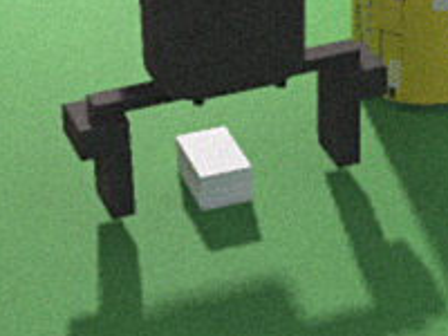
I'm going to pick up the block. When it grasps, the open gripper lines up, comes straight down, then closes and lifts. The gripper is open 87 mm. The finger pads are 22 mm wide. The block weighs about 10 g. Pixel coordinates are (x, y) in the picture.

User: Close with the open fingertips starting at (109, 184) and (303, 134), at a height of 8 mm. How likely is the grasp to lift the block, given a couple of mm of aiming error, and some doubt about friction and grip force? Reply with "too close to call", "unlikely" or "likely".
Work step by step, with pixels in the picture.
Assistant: Way in: clear.
The fingers overlap it by 8 mm from their tips.
Width at the pads: 22 mm
Once gripped, the pads press on it head-on.
Weight: about 10 g
Center of mass: (213, 167), 8 mm horizontally from the middle of where it's gripped
The pads can hold that.
Answer: likely
